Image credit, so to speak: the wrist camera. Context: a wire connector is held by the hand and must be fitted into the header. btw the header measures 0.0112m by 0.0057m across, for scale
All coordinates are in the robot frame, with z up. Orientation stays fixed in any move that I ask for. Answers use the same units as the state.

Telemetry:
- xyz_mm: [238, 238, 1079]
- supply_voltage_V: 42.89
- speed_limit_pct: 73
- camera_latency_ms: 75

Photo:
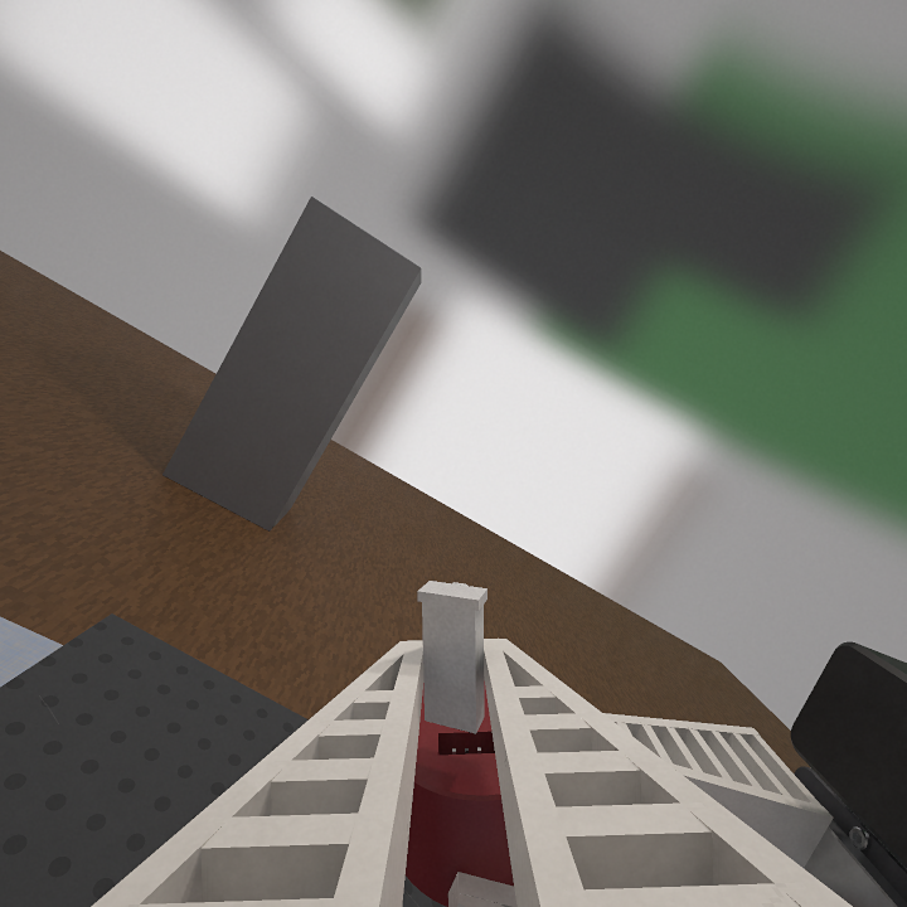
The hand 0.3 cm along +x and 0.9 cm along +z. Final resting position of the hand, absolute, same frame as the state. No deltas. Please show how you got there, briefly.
Now at [238, 238, 1079]
Move by [3, 0, 9]
x: 238 + 3 = 241
y: 238 + 0 = 238
z: 1079 + 9 = 1088
Answer: [241, 238, 1088]
